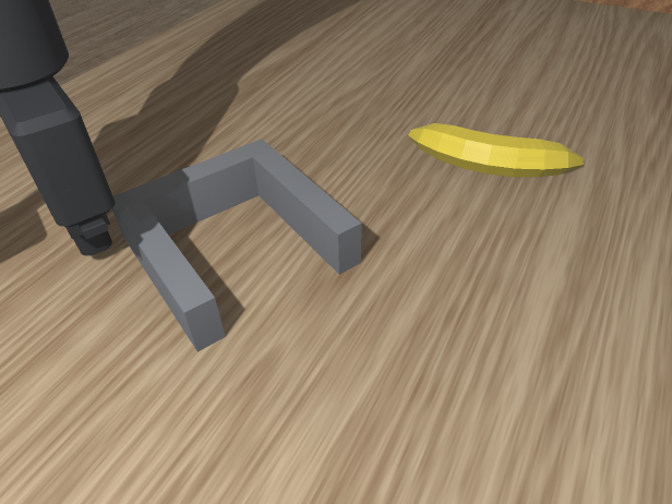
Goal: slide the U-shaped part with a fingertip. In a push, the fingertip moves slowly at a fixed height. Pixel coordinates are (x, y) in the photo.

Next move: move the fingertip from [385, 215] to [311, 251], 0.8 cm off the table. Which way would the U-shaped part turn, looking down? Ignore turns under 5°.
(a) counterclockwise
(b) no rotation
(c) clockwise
c

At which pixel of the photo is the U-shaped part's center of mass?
[225, 220]
